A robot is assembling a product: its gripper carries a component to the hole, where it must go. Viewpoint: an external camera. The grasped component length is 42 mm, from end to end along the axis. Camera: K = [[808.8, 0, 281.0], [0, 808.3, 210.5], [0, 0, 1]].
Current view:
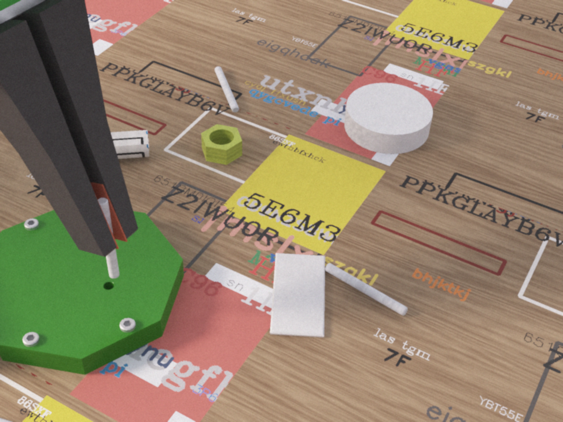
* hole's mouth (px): (108, 285)
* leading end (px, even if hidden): (114, 275)
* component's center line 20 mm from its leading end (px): (108, 241)
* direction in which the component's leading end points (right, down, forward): [-0.03, 0.72, 0.69]
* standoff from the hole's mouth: 14.0 mm
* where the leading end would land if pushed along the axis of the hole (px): (118, 297)
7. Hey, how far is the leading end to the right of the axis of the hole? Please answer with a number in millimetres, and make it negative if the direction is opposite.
3.0
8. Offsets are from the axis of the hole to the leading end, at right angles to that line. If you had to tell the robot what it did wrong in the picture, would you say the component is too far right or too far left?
I'd say it's too far right.
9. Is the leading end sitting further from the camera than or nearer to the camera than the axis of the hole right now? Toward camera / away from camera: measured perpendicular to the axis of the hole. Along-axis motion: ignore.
nearer
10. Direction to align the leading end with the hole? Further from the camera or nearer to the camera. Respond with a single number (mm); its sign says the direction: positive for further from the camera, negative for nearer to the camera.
7.6
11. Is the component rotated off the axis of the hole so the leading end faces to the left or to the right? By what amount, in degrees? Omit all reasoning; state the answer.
0°
